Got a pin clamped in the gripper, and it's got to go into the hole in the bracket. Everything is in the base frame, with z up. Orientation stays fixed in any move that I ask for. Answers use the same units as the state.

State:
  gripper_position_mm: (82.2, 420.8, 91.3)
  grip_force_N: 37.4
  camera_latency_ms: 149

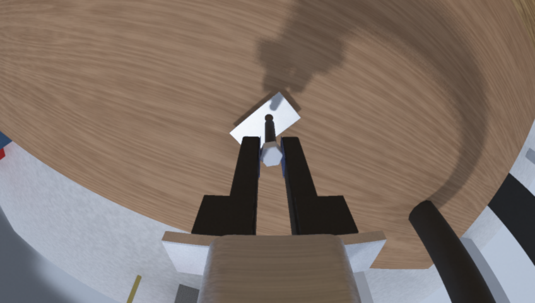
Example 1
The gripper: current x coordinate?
82.2

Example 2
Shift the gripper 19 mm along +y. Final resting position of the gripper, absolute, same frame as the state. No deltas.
(82.2, 439.8, 91.3)
